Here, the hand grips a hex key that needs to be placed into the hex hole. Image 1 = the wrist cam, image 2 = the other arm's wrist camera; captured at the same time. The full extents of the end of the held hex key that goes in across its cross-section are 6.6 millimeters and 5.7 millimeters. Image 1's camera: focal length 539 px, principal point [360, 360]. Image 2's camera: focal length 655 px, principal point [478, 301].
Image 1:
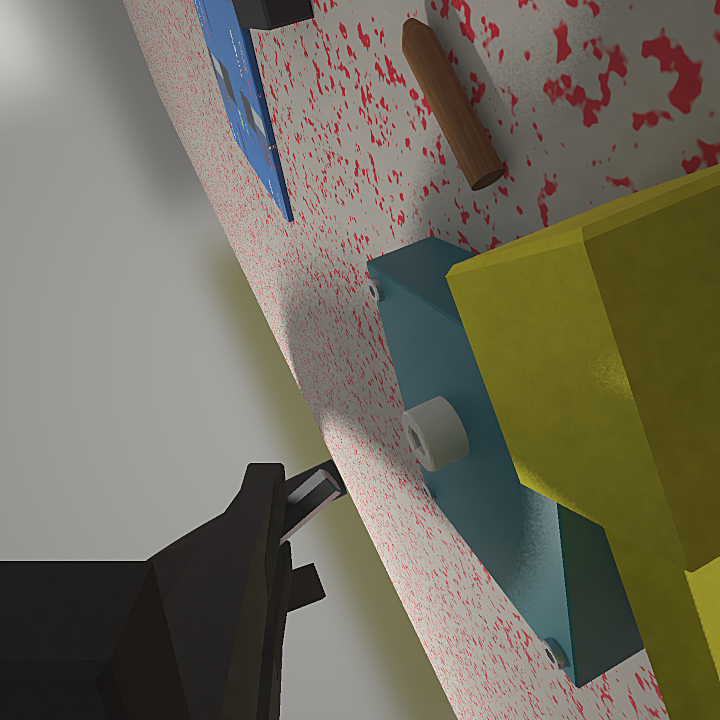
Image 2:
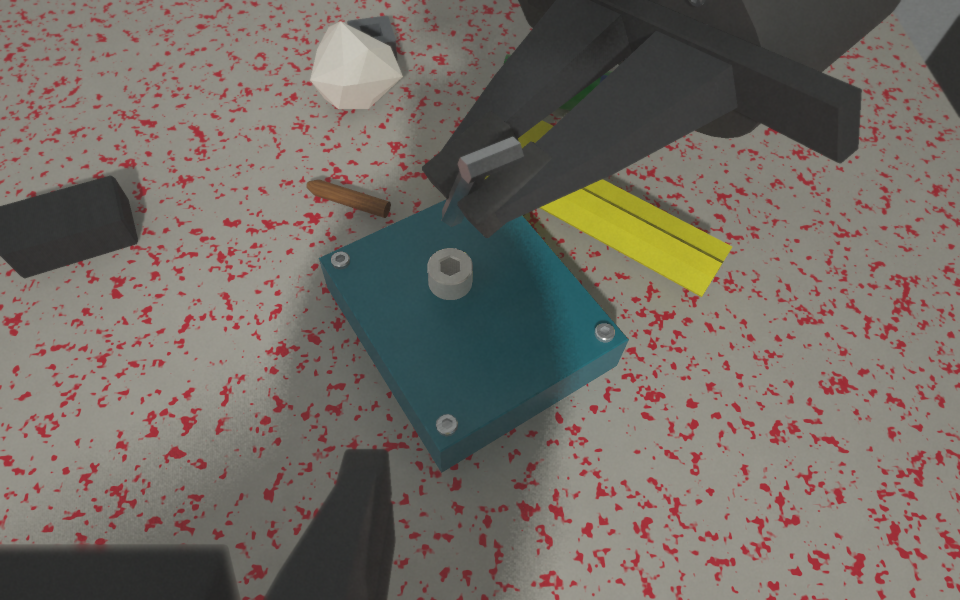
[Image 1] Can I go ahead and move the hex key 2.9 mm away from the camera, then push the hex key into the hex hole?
No. Swing the hex key's back end 15° up in the image and 13° toward the camera, pivoting on its tip. Then make that move, and guide it straight in.
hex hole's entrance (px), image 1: [416, 442]
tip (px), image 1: [331, 479]
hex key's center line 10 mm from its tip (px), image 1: [294, 512]
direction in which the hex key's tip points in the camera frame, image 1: [0.76, -0.65, 0.01]
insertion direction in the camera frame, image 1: [0.90, -0.39, 0.20]
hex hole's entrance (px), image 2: [450, 265]
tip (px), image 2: [451, 217]
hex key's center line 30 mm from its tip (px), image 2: [473, 171]
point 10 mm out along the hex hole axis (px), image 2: [450, 246]
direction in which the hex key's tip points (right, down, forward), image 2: [-0.22, 0.25, 0.94]
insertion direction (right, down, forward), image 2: [-0.03, 0.53, 0.85]
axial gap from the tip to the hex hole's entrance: 19.9 mm
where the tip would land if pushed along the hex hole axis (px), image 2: [451, 257]
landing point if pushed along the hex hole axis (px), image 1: [418, 439]
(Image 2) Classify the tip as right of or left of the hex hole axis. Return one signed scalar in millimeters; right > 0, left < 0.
0.5
